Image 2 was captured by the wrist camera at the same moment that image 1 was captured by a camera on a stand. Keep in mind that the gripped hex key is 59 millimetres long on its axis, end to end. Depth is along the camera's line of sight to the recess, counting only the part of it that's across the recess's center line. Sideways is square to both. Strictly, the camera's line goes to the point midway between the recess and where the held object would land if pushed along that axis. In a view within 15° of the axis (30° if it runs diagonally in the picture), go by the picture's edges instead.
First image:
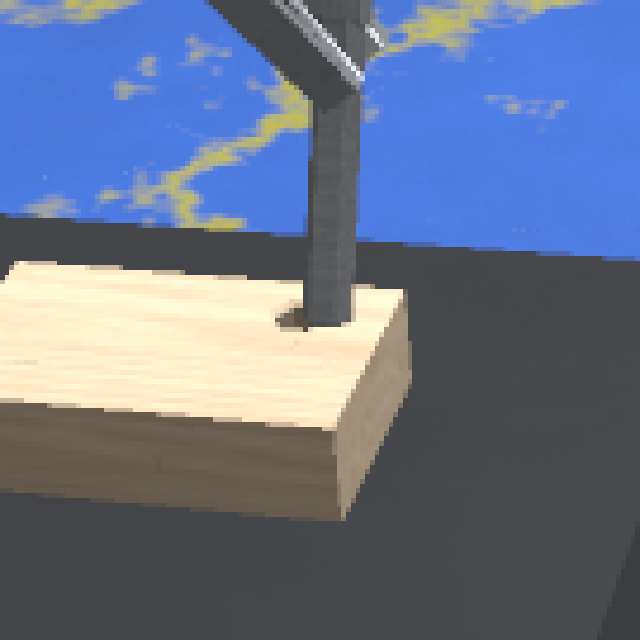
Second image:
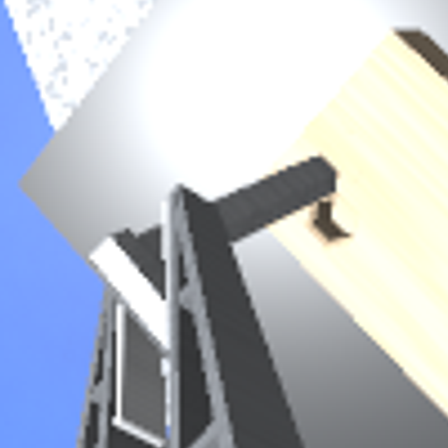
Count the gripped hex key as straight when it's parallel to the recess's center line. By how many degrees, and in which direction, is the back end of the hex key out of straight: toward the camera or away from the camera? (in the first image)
13°, away from the camera

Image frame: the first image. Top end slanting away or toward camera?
away

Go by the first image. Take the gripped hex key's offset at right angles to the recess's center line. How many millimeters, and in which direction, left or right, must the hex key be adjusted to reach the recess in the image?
4.7 mm, left

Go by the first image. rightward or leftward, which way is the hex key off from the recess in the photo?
rightward

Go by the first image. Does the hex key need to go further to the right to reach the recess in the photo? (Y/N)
N

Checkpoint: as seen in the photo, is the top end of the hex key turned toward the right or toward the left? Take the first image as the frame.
right

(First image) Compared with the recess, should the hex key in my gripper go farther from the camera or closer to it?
It should go farther from the camera.

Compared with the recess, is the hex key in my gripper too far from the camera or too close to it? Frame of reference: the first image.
It's too close to the camera.

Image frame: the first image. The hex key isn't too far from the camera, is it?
No, it isn't.
